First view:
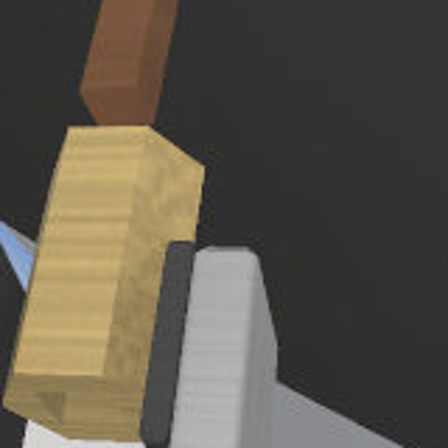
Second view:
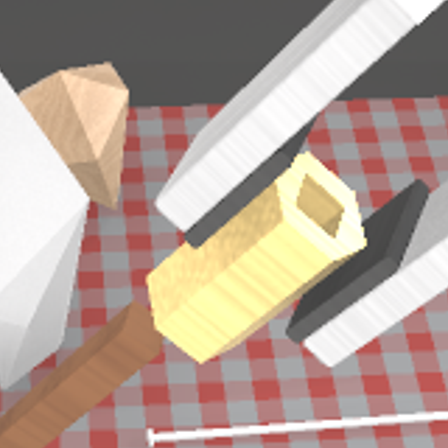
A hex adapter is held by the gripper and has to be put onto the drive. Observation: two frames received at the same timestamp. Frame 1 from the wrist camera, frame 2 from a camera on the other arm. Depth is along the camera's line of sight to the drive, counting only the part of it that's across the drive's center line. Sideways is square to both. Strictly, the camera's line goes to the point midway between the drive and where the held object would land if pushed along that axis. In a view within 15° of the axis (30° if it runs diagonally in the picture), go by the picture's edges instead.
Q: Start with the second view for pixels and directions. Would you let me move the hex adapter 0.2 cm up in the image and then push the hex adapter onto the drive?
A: No. Twist the hex adapter 4.2° counterclockwise, as seen from its tail end. Then make that move, and slide it straight on.
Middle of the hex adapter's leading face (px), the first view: [128, 167]
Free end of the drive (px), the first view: [116, 107]
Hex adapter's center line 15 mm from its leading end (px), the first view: [103, 298]
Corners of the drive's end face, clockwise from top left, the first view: [77, 89], [134, 84], [155, 123], [100, 128]
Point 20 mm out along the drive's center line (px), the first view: [82, 273]
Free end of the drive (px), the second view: [145, 327]
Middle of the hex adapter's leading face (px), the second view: [189, 313]
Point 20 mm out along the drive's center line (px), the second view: [235, 251]
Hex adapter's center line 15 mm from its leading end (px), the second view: [260, 255]
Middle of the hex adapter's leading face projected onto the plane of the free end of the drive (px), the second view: [158, 339]
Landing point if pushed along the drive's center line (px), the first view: [140, 109]
